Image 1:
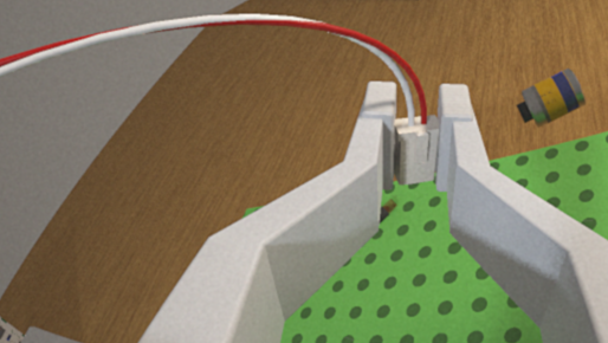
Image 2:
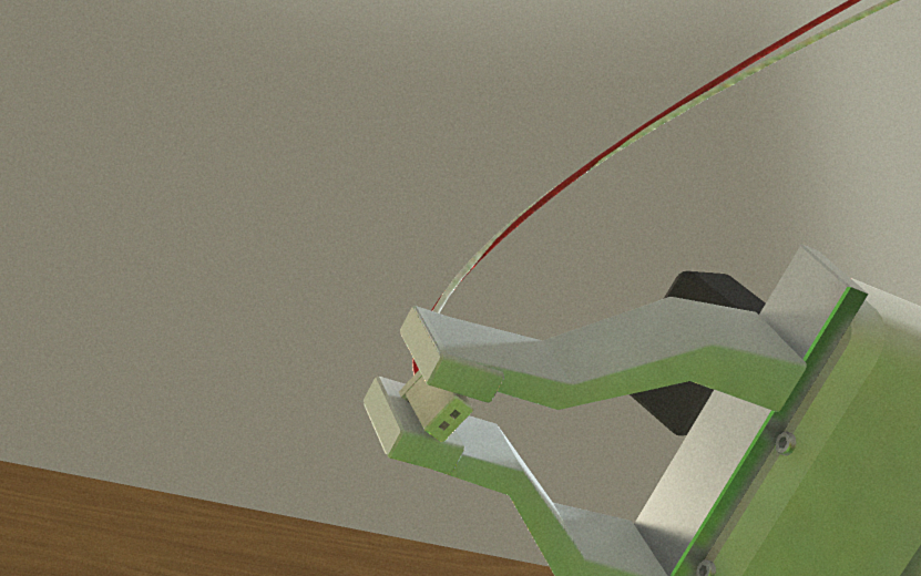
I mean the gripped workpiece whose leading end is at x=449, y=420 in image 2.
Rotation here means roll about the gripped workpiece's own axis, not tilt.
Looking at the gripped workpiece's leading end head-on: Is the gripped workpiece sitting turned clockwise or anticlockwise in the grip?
Clockwise
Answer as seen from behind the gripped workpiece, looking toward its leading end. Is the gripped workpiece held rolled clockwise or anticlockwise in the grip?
Anticlockwise
